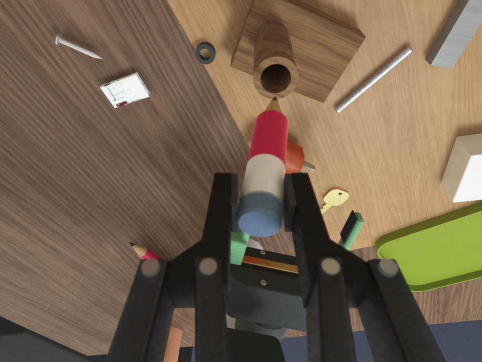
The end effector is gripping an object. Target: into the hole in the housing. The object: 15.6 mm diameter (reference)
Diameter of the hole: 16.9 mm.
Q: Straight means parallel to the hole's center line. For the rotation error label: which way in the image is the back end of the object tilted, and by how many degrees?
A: Left, 6°

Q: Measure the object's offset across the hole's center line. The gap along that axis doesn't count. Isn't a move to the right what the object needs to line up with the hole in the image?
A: Yes

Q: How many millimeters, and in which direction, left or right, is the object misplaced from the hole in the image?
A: 1.3 mm, left

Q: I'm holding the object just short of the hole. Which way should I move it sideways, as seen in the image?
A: Right.

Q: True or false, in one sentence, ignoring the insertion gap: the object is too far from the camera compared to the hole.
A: True, it is too far from the camera.

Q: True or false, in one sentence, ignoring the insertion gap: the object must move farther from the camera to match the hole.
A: False, it must not move farther from the camera.
